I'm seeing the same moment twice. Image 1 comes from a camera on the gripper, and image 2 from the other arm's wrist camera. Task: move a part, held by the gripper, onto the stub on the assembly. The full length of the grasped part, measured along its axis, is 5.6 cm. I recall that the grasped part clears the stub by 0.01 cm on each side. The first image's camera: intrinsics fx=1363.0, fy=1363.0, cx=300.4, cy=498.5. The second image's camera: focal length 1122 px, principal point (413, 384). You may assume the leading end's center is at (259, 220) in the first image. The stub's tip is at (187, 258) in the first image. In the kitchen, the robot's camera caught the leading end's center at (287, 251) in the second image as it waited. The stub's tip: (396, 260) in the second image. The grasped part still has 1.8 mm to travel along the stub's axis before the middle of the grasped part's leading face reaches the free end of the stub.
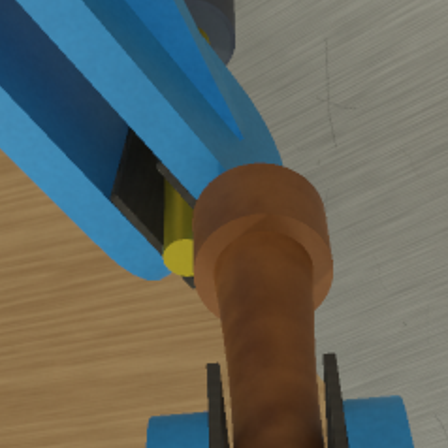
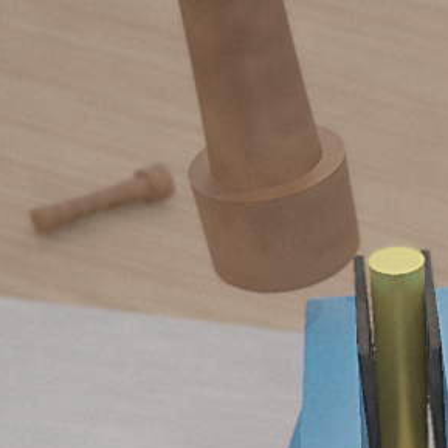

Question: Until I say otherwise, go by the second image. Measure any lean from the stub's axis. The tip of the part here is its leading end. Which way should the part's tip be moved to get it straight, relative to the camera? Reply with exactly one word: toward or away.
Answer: toward

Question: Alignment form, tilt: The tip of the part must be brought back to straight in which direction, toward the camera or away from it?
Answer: The tip must be brought back 4° toward the camera.

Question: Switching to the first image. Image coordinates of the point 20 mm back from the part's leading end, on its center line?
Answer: (269, 337)

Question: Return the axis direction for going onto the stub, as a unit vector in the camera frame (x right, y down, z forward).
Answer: [-0.05, -0.77, 0.63]

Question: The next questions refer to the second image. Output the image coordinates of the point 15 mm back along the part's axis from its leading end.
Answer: (254, 104)

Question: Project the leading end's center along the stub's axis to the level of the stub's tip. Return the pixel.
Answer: (288, 267)

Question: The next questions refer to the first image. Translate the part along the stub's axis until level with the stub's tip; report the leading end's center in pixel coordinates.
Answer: (258, 209)
